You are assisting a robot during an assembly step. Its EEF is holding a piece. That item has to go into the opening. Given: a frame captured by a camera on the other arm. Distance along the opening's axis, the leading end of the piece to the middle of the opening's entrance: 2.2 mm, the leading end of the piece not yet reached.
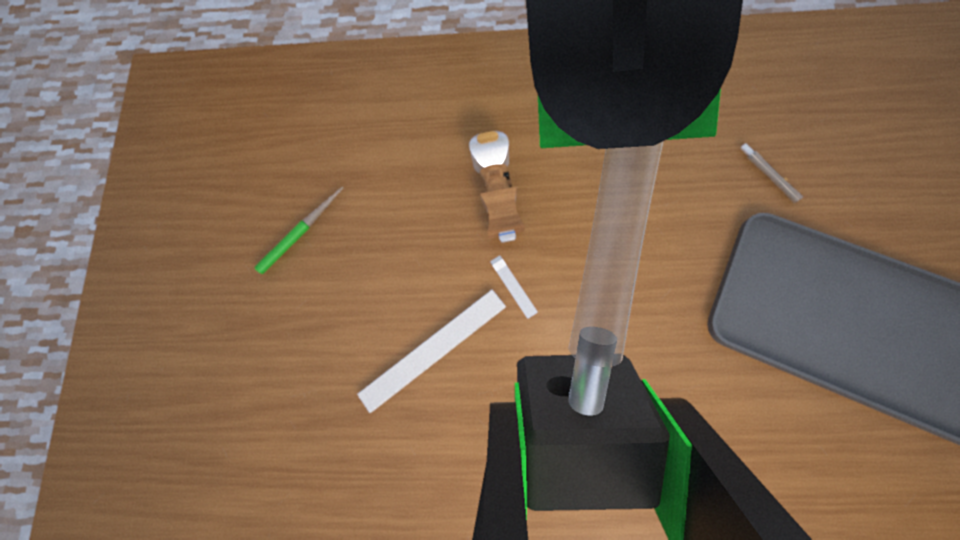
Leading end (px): (585,404)
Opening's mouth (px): (563,386)
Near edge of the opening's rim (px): (562,396)
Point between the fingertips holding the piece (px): (622,138)
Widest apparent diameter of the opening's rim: 34 px
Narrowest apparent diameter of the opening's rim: 20 px
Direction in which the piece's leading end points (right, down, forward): [-0.07, 0.93, 0.36]
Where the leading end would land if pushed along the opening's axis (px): (584,415)
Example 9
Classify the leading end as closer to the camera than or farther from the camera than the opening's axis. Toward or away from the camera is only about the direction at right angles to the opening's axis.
Closer
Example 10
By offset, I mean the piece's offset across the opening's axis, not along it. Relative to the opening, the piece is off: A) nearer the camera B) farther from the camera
A
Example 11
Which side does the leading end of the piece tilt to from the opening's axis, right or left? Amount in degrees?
6° left
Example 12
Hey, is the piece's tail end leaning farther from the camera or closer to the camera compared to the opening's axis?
Farther
